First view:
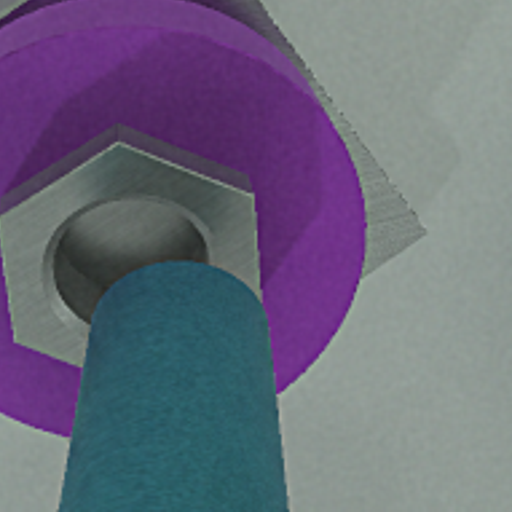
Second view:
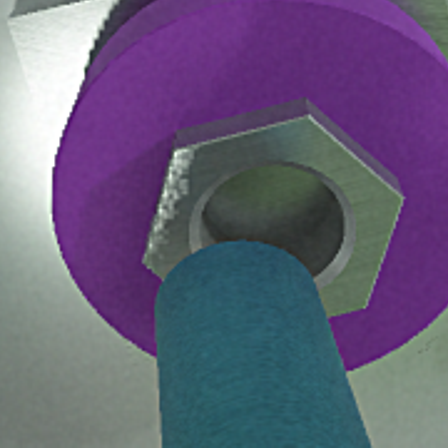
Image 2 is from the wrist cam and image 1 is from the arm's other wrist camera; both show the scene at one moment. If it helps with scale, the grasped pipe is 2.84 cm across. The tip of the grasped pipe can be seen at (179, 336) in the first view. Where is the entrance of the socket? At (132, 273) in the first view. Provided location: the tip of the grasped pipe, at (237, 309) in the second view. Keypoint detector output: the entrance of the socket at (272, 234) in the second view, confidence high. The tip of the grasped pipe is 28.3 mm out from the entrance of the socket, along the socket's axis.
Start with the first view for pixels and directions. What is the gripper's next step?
Tilt the grasped pipe's rear end 5° right, pivoting on its tip. Shift the grasped pipe 7 mm left and 2 mm away from the camera. Then slide it straight in.
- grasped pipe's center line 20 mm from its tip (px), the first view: (177, 406)
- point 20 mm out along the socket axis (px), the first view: (135, 326)
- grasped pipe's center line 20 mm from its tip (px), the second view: (249, 373)
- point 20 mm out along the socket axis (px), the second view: (277, 283)
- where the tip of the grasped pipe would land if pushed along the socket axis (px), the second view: (235, 236)
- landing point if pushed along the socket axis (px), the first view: (169, 259)
